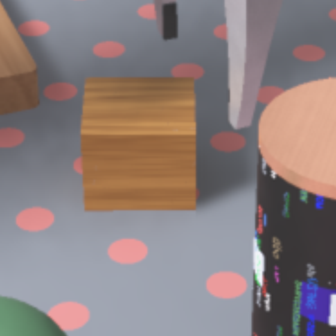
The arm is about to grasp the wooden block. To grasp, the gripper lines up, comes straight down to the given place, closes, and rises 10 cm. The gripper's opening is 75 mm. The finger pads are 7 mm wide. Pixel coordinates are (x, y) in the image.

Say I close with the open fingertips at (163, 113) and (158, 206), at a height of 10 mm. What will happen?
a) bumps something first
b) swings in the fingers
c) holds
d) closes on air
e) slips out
c
